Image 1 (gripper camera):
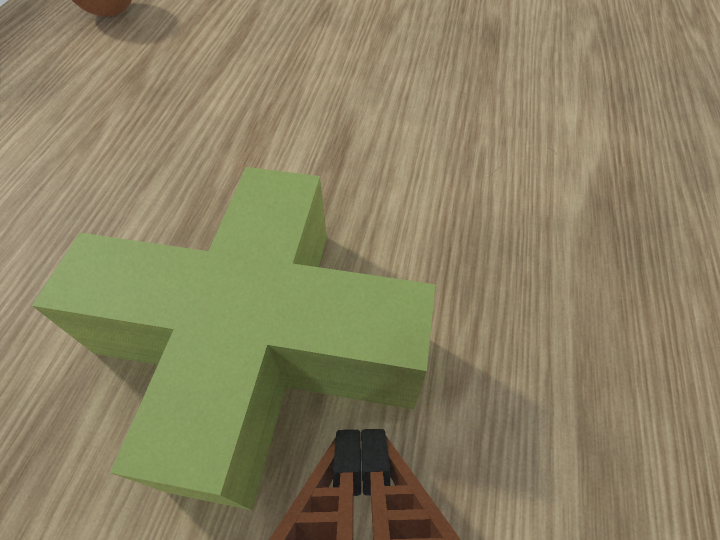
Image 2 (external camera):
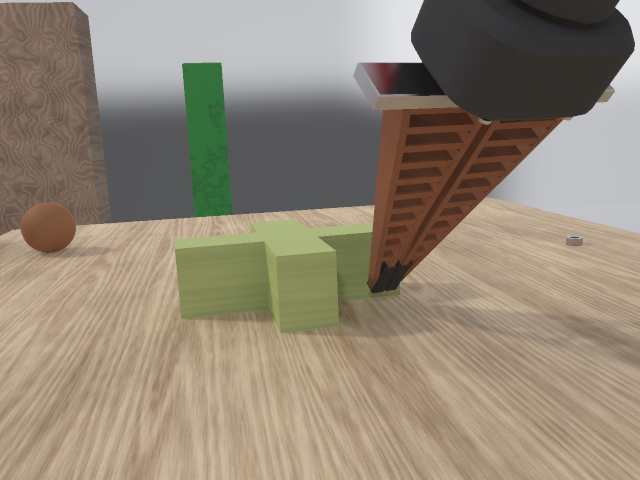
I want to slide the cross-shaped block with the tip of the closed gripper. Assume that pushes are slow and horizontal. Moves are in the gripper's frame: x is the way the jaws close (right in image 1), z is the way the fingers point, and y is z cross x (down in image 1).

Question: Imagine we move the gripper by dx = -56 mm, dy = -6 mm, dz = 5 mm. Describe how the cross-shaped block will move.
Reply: It slides, and turns clockwise by about 35° (seen from above).
